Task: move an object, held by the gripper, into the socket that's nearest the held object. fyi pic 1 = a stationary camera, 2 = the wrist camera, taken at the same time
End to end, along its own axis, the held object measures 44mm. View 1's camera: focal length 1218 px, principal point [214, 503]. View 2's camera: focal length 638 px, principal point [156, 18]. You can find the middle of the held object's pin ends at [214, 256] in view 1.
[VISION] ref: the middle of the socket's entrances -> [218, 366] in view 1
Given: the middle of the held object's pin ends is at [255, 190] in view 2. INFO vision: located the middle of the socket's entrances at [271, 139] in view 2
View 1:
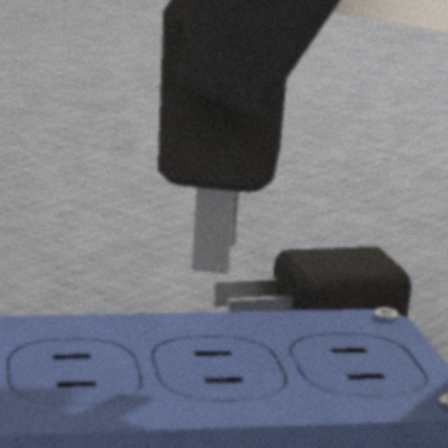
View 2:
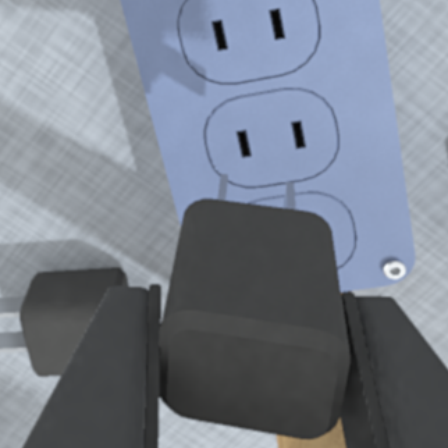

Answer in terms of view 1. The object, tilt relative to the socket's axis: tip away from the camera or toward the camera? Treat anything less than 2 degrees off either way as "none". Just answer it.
away
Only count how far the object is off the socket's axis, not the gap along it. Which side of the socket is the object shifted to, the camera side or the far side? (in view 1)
The camera side, 4.9 mm.
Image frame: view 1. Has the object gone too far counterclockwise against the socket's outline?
No
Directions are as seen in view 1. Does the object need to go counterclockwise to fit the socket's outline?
Yes
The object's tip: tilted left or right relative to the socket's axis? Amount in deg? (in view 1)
left, 0.9 degrees
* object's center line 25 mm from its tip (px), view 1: [223, 116]
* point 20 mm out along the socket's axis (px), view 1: [223, 266]
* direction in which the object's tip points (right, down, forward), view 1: [-0.06, 0.82, 0.57]
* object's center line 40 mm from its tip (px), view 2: [249, 358]
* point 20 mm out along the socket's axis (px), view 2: [279, 188]
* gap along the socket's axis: 2.34 cm
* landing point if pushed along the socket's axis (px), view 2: [249, 132]
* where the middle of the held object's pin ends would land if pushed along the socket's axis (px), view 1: [208, 376]
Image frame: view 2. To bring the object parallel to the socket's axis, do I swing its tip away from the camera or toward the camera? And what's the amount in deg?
away, 0.4 degrees
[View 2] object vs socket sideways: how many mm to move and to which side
4.7 mm, right
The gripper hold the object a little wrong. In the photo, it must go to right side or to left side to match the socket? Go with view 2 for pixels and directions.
Right side
